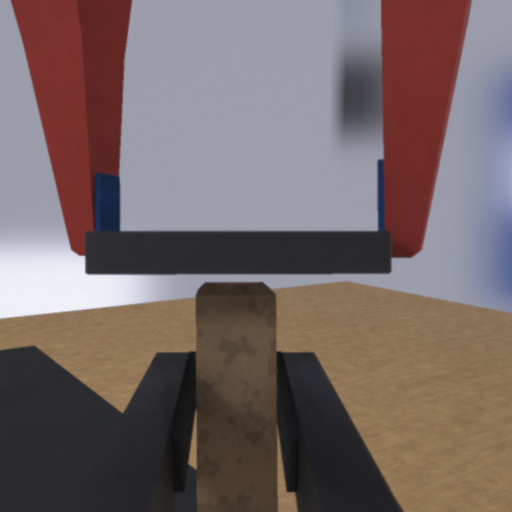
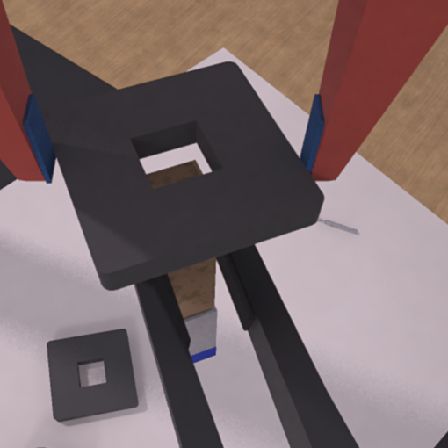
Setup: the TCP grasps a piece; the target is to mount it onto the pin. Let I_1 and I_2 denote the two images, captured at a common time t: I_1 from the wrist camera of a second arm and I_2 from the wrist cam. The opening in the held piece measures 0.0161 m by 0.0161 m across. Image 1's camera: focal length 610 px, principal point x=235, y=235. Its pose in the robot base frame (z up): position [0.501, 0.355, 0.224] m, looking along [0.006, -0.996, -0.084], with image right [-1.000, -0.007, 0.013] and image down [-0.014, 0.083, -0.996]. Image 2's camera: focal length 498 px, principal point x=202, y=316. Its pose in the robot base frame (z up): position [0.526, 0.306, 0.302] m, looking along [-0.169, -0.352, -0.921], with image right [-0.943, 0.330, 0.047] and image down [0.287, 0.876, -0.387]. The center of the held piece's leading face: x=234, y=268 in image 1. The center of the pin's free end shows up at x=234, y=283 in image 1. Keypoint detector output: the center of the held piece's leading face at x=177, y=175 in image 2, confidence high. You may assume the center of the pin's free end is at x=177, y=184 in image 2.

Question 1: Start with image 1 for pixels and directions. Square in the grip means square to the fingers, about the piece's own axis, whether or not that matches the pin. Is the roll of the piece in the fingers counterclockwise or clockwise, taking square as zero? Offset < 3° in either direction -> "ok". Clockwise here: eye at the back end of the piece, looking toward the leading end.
counterclockwise

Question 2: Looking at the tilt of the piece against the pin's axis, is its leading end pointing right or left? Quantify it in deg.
0°
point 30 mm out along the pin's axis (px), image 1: x=233, y=133
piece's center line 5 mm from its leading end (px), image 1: x=234, y=243
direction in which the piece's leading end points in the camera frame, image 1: [0.00, 1.00, -0.02]
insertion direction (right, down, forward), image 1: [0.01, 1.00, -0.01]
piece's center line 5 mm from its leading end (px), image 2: x=176, y=159
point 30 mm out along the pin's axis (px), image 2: x=169, y=72
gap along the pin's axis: 3 mm
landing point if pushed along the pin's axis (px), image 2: x=177, y=184
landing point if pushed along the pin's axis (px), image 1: x=234, y=283
